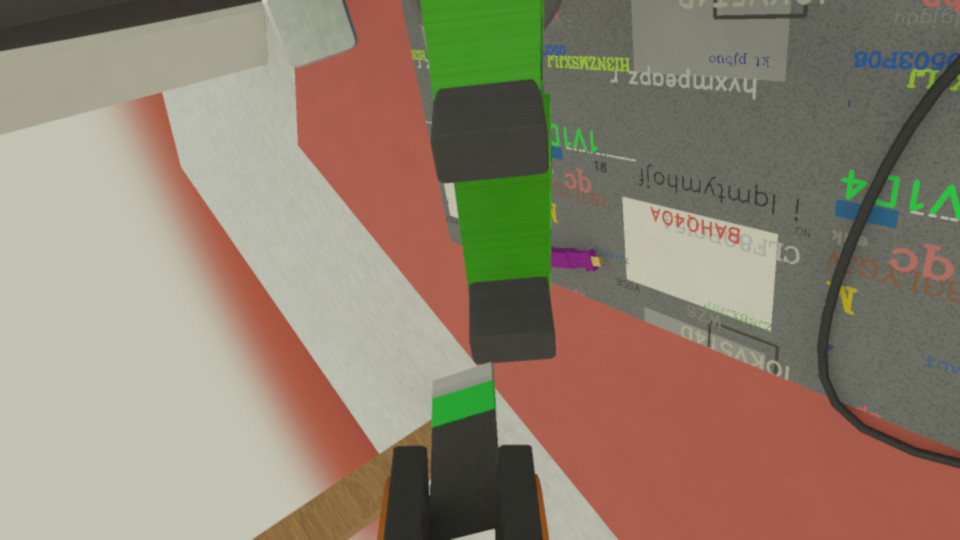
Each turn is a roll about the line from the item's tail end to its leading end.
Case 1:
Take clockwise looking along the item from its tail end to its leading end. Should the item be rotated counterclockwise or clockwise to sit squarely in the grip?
Clockwise
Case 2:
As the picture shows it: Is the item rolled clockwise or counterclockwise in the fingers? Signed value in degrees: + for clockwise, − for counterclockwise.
-25
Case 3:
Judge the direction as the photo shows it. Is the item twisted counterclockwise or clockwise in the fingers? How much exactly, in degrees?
Counterclockwise, 25 degrees
